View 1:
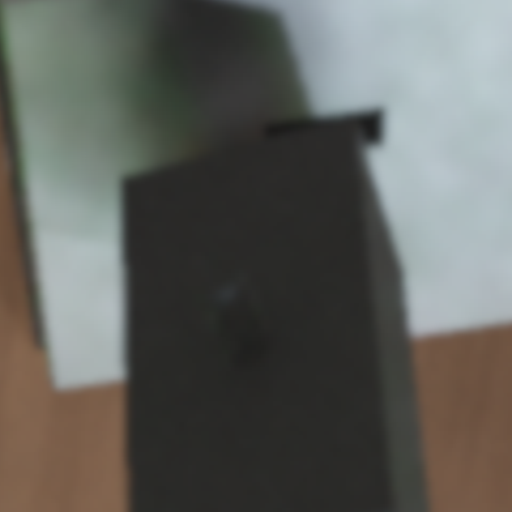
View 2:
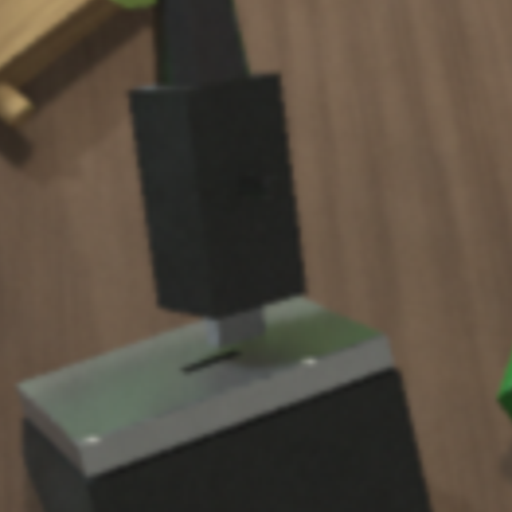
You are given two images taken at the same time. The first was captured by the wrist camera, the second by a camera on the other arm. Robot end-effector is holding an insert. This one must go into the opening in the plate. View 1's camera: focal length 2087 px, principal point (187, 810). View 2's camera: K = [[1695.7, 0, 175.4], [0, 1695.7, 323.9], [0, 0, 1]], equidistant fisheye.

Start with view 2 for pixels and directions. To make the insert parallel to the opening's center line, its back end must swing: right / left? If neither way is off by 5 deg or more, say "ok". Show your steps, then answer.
Tip at (237, 339)
50 mm back along its center line: (196, 30)
If it were straight, that would be at (158, 39)
The difference has a component of 39.5 px right
At about 6.44 px/mm, that's 39.5 / 6.44 = 6.1 mm
Its back end leans asin(6.1 / 50) = 7° that way, so its tip points left
Answer: Left
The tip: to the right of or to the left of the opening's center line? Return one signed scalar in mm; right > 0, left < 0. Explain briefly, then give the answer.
Tip at (237, 339), opening at (210, 361)
Gap along the axis ≈ 1.8 mm
Pushed straight in, it lands at (240, 350)
Its miss has a component of 31.3 px right
Scale that way ≈ 6.22 px/mm
Offset = 31.3 / 6.22 = 5.0 mm
Answer: 5.0
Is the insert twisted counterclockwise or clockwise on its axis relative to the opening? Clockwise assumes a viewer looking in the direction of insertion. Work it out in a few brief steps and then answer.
Across its tip, its midline runs from (215, 346) to (258, 333)
Matched to the opening, that would run from (211, 345) to (262, 334)
So it's rolled about 15° counterclockwise
Answer: Counterclockwise
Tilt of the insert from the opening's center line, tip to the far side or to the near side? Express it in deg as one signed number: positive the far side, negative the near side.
-2
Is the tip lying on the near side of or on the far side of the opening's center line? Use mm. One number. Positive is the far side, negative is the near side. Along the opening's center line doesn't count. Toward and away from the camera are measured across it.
1.9
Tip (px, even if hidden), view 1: (261, 165)
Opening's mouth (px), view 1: (324, 134)
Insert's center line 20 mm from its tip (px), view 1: (274, 361)
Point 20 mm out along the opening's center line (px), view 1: (376, 323)
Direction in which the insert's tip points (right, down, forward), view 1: [-0.03, -0.87, 0.49]
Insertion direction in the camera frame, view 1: [-0.16, -0.86, 0.49]
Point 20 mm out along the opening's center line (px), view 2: (179, 243)
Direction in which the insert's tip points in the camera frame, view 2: [0.13, 0.96, 0.23]
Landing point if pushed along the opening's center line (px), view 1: (257, 149)
